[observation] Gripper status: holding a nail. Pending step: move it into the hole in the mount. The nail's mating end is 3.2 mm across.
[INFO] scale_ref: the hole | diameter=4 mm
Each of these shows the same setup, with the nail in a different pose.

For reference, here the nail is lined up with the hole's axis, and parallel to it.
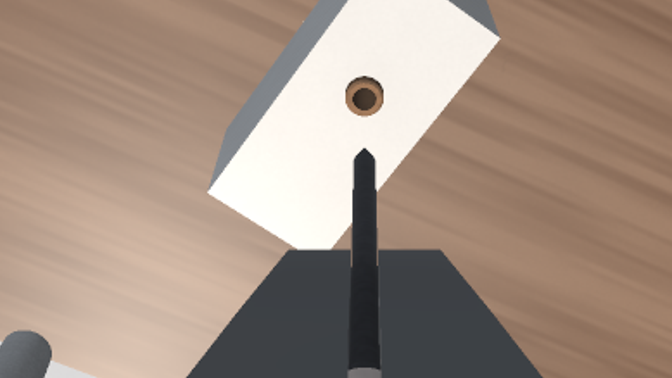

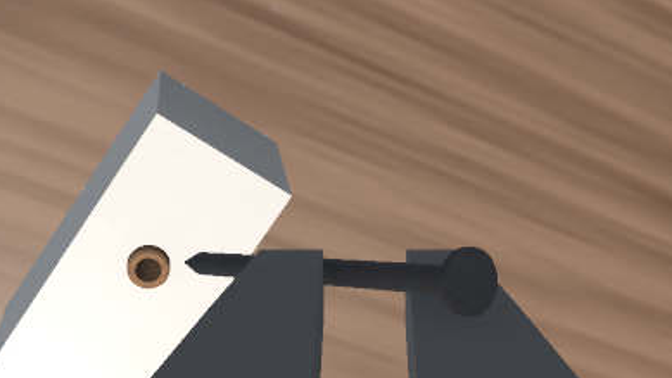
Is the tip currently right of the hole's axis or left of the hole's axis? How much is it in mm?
right, 5.5 mm
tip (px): (186, 262)
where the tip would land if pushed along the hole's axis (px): (186, 246)
